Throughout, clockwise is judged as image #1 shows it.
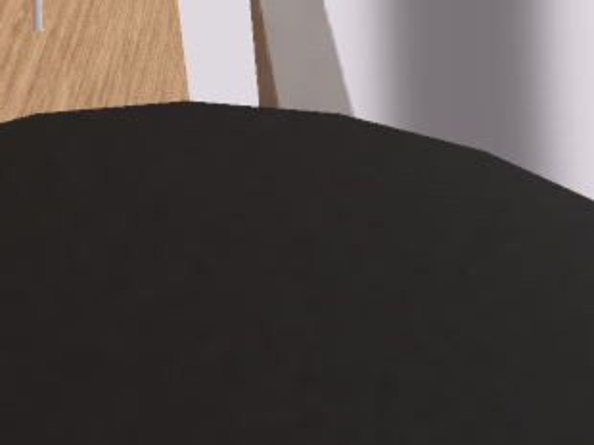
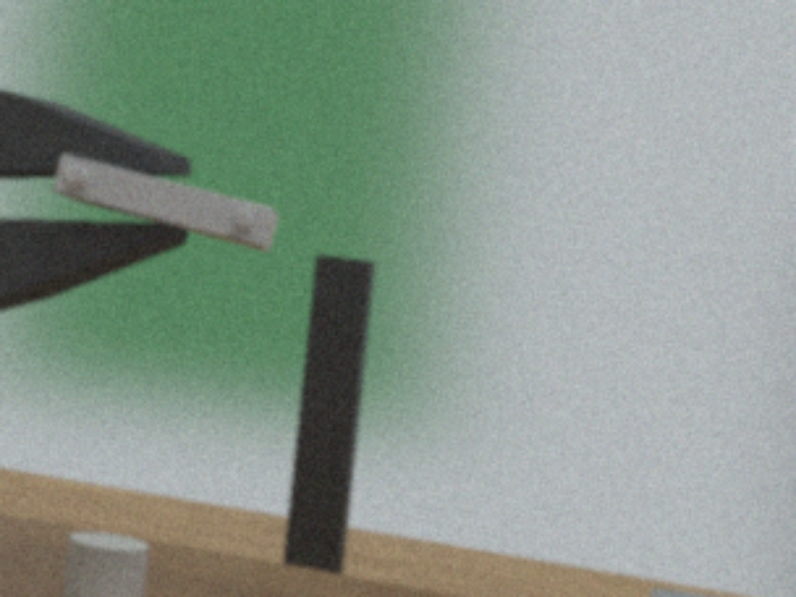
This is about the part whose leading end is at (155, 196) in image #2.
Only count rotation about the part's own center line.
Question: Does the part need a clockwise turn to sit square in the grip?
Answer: yes
